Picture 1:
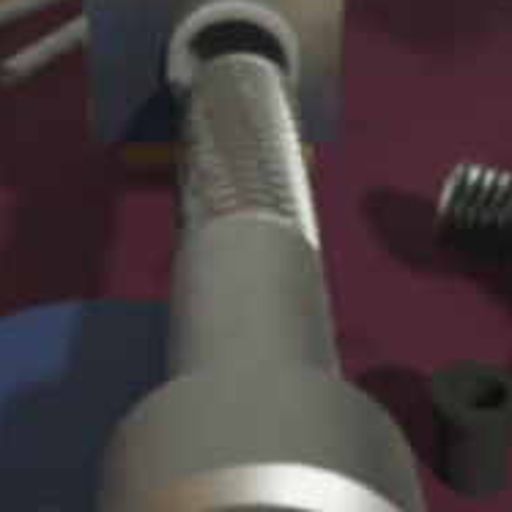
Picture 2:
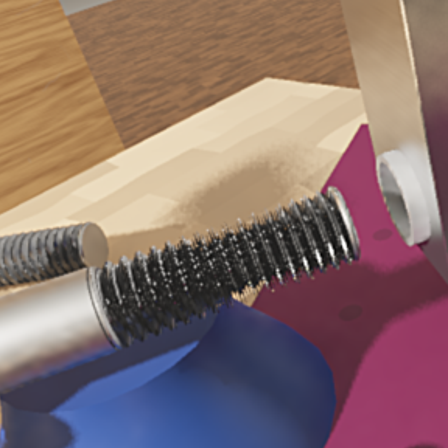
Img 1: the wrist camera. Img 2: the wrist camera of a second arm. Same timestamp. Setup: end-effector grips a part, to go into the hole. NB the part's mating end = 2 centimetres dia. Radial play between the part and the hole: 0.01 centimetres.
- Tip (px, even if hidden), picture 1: (239,104)
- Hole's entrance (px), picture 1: (233,69)
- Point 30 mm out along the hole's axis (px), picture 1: (235,142)
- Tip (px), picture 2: (347,223)
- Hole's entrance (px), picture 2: (394,200)
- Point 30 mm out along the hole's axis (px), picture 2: (277,242)
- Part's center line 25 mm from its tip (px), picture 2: (245,259)
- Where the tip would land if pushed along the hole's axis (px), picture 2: (396,205)
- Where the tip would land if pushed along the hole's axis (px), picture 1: (238,74)
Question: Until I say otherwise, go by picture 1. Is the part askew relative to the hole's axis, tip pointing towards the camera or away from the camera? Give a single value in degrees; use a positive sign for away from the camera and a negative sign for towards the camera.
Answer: 0
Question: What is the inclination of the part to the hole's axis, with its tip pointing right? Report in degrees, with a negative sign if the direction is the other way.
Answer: 0
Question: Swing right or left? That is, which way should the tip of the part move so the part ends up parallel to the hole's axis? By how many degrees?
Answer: 0 degrees
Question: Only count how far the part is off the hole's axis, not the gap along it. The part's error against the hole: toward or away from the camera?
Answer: Away
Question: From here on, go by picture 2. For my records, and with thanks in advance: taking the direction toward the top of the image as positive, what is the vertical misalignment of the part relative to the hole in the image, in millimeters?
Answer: -1.3 mm
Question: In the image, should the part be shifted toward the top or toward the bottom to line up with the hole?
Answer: Toward the top
